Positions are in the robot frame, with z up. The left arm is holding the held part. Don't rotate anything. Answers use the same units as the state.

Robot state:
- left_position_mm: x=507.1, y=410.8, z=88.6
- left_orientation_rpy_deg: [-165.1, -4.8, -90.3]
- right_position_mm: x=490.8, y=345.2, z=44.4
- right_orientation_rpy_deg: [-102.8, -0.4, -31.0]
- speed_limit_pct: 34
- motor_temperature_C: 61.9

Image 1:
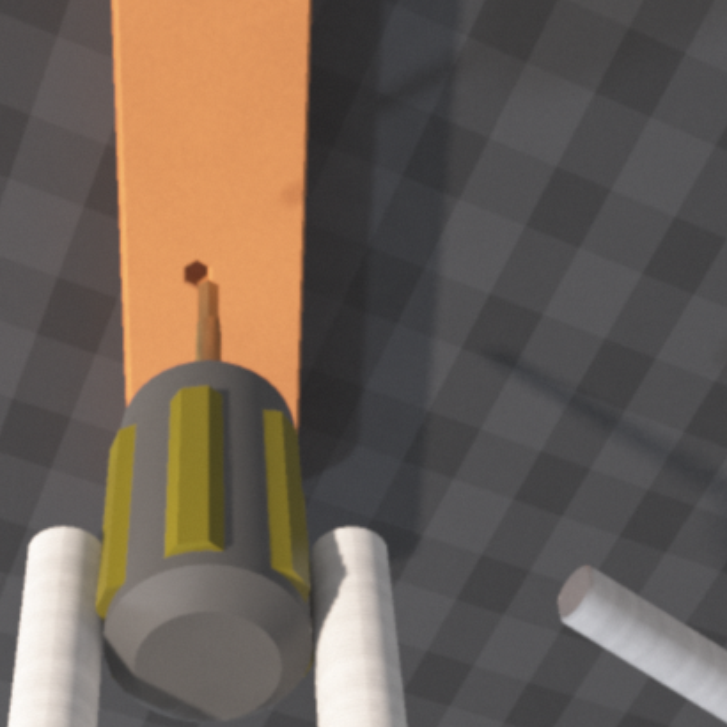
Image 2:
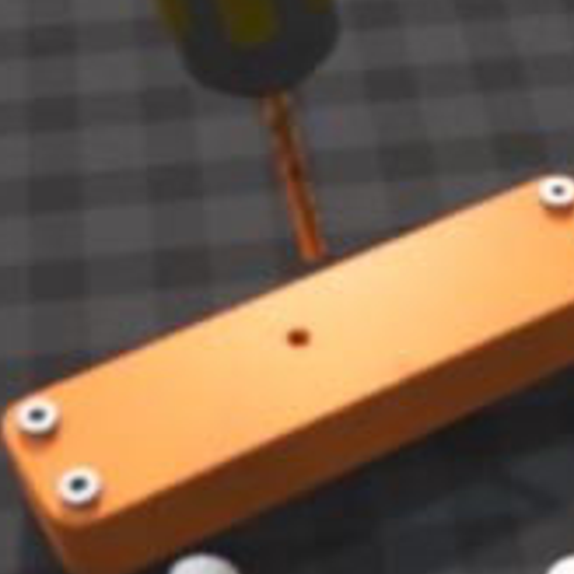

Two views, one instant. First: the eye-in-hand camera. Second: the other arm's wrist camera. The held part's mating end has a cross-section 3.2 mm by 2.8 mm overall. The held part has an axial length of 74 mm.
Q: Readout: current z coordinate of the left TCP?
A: 88.6 mm
